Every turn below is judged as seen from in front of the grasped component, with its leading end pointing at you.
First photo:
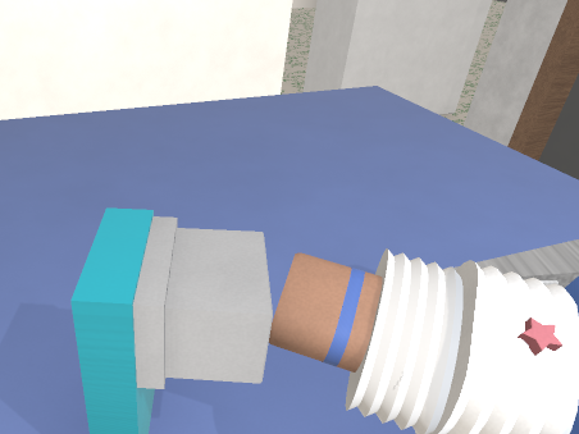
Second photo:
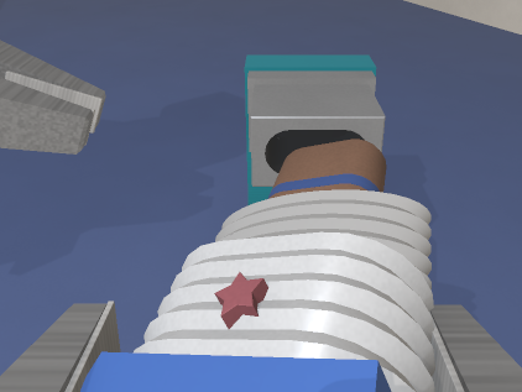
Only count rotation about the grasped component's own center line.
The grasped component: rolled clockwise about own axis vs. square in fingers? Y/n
yes

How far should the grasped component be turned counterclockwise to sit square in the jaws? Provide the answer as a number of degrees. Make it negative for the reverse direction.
22
